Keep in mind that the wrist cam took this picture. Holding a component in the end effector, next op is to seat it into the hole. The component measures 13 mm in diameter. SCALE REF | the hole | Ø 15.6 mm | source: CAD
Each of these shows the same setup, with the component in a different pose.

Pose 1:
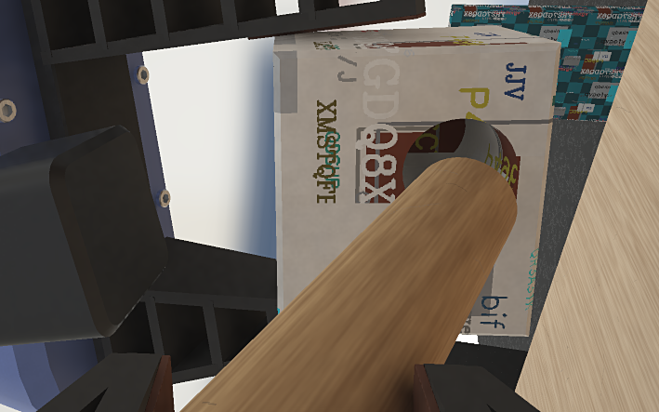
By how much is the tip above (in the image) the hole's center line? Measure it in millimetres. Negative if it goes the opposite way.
-2.4
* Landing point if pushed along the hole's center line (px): (452, 187)
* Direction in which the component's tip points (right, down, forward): [0.59, -0.25, 0.77]

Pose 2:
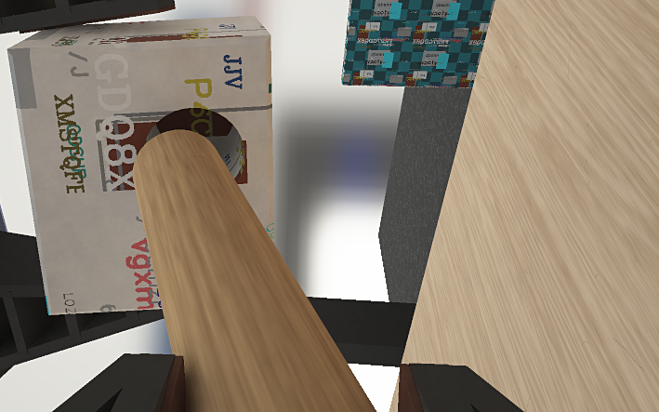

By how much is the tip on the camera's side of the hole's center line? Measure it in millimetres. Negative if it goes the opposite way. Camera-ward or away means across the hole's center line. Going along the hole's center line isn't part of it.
-0.7
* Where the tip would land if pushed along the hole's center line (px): (177, 160)
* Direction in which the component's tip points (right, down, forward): [-0.21, -0.34, 0.92]

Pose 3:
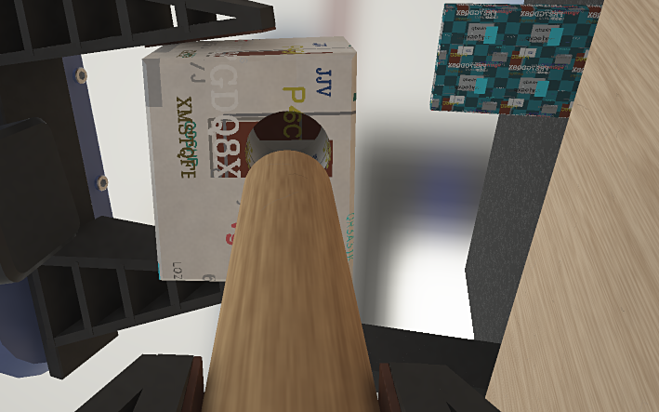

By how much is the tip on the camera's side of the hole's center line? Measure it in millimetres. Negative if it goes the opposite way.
0.5
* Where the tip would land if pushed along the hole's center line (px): (286, 149)
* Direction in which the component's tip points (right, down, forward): [0.12, -0.27, 0.95]

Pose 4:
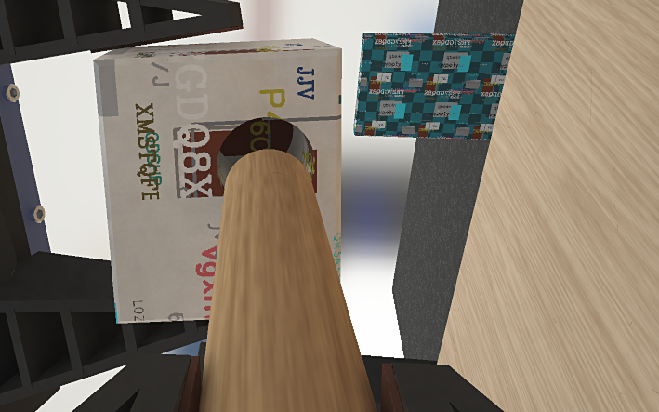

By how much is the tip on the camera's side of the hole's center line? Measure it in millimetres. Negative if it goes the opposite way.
-1.8
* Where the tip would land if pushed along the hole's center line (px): (264, 177)
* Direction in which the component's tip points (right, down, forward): [0.07, -0.27, 0.96]

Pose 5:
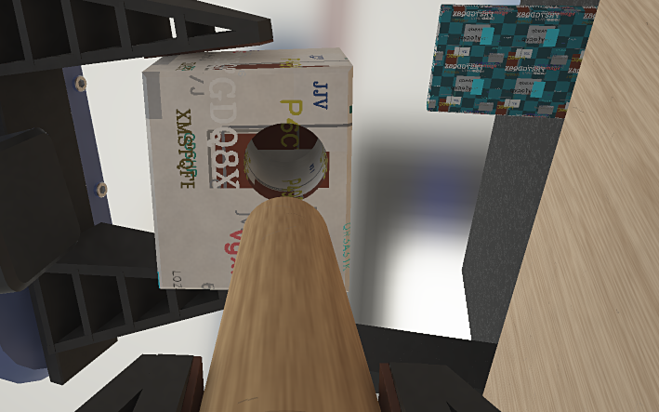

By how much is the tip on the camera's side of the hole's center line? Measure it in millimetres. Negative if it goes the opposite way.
-4.2
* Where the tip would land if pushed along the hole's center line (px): (284, 185)
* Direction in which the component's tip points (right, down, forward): [0.12, -0.11, 0.99]

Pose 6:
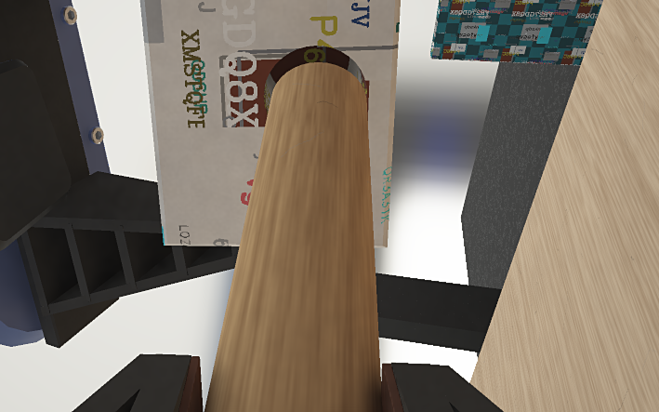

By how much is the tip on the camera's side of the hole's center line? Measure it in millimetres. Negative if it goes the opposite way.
1.7
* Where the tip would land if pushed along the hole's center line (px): (315, 85)
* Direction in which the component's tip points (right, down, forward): [0.19, -0.55, 0.81]

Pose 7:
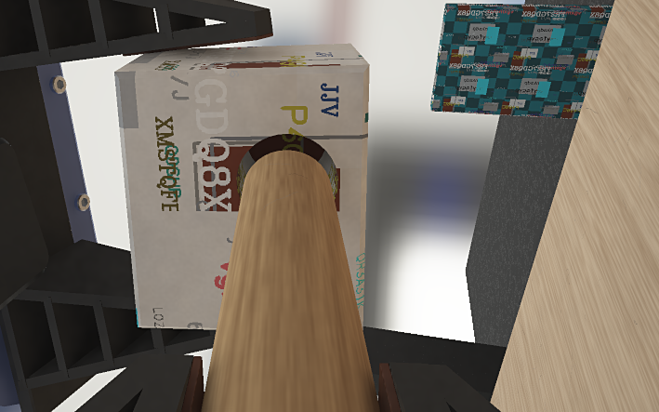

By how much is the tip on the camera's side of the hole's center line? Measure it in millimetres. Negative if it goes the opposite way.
0.0
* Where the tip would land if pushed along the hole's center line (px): (286, 182)
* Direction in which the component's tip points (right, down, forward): [0.12, -0.27, 0.95]

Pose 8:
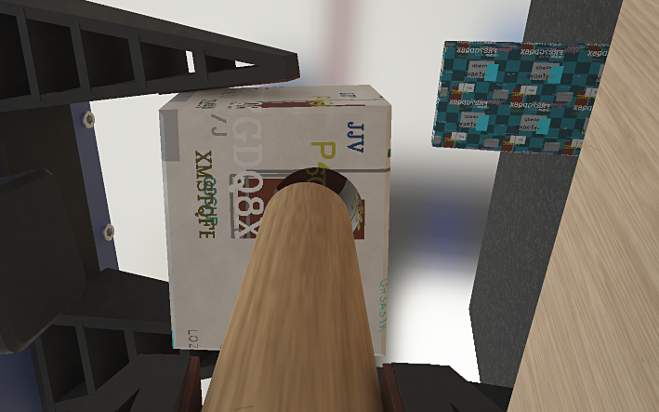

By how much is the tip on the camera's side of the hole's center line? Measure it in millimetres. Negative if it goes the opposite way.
2.4
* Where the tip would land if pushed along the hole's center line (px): (304, 199)
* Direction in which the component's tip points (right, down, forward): [0.18, -0.16, 0.97]
